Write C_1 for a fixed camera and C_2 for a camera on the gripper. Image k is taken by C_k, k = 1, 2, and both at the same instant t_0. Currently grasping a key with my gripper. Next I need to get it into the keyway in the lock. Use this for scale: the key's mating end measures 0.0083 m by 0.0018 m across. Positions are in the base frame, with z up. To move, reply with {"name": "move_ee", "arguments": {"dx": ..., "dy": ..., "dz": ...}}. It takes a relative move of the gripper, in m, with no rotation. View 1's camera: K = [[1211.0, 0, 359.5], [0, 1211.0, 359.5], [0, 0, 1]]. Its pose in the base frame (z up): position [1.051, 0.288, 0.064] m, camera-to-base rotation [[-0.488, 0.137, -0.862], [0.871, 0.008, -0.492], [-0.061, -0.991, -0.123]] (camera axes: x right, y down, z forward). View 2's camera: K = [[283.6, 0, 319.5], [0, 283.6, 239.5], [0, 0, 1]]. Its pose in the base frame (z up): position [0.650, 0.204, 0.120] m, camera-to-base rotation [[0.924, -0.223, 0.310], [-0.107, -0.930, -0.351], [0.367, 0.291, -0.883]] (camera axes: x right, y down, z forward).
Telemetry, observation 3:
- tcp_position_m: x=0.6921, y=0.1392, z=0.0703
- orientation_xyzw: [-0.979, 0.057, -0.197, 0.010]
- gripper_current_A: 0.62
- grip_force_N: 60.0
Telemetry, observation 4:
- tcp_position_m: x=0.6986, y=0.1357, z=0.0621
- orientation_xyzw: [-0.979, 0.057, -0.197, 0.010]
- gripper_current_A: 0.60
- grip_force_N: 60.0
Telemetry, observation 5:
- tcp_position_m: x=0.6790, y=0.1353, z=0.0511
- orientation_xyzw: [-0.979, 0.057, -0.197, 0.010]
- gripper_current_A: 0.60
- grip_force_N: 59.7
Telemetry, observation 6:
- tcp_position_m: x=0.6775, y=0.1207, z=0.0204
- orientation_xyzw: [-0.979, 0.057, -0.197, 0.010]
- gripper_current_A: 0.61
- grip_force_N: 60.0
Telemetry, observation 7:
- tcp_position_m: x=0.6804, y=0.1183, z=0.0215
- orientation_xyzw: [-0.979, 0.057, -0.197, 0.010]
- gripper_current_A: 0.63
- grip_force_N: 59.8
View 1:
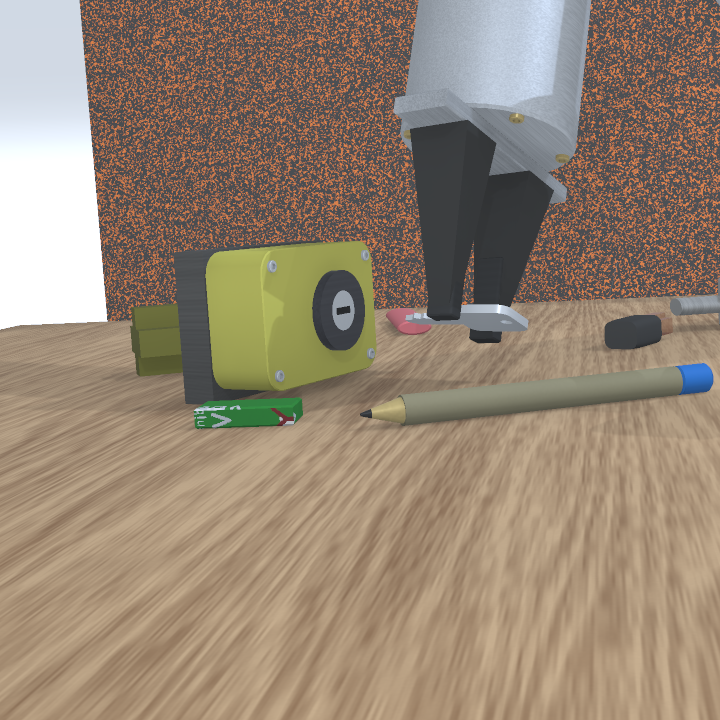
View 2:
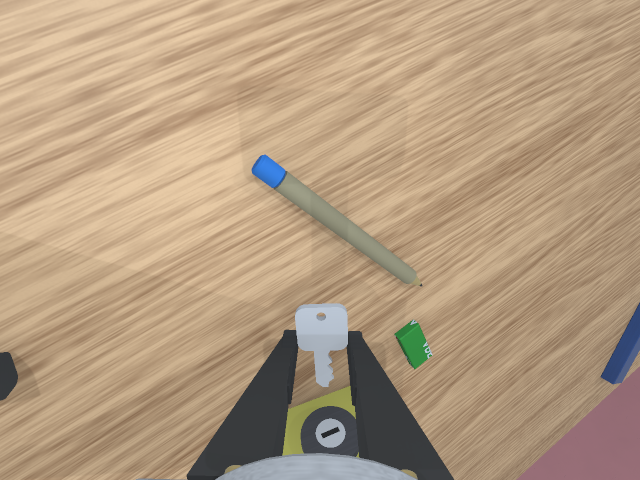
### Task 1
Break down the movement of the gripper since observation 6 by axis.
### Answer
x=0.0029, y=-0.0024, z=0.0011
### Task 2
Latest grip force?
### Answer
59.8 N
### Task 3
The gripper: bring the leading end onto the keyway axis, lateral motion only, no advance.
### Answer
{"name": "move_ee", "arguments": {"dx": 0.0000, "dy": 0.0000, "dz": 0.0030}}
